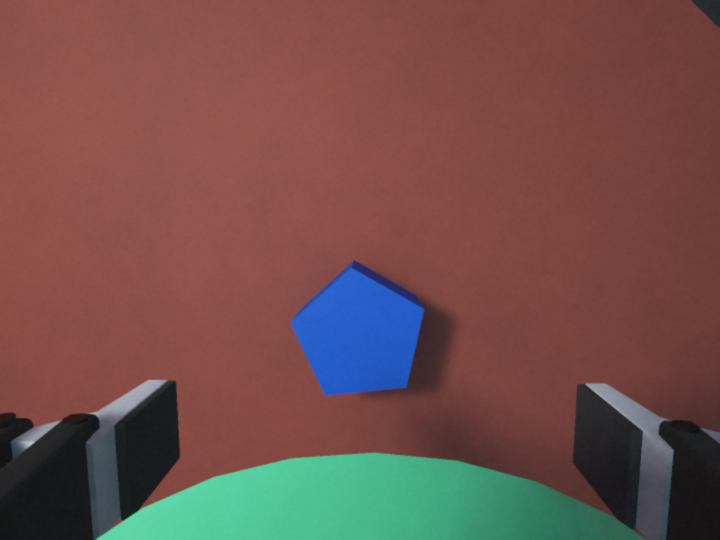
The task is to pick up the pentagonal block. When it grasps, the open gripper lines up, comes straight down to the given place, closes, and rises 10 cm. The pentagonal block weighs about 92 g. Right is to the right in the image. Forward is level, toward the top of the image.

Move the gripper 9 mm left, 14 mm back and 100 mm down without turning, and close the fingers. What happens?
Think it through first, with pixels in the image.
Open fingertips: (247, 354) and (463, 355)
Their height above the table: 39 mm
Way in: clear.
Between the pads: nothing. They close 4 mm short of it.
Answer: The fingers miss it, and close on air.

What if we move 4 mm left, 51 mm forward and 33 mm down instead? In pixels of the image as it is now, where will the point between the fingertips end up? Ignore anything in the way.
(363, 226)

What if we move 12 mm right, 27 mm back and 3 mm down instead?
(417, 510)

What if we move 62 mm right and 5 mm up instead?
(619, 433)

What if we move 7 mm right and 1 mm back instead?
(401, 423)
